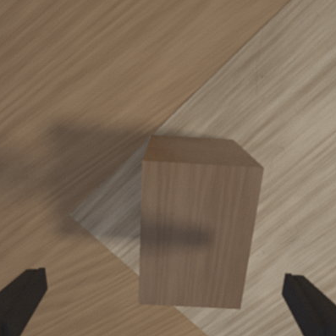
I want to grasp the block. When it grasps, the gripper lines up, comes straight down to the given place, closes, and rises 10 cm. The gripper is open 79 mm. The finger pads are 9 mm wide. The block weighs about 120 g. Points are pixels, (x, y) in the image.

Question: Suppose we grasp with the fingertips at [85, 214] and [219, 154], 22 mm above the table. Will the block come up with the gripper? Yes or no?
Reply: No
